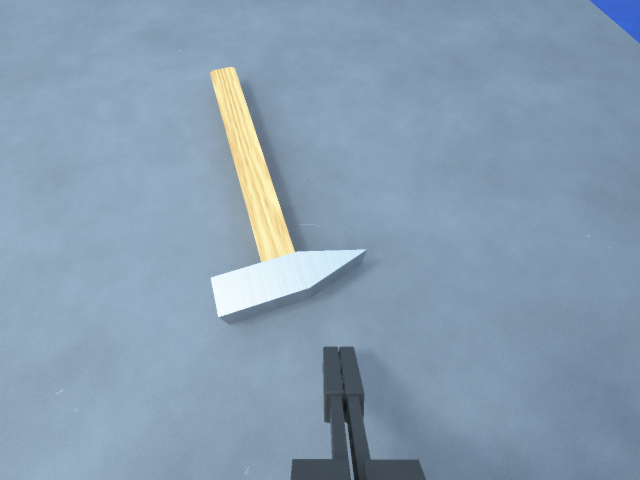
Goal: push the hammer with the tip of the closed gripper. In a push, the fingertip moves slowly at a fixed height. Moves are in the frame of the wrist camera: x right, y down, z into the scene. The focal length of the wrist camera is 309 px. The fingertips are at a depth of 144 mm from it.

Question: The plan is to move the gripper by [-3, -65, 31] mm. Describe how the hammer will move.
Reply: It slides, and turns counterclockwise by about 35° (seen from above).

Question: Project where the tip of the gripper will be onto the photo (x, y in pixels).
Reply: [329, 223]

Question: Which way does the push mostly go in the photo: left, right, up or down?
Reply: up

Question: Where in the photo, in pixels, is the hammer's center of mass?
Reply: [276, 265]

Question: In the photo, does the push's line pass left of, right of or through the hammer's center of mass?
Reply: Right of it
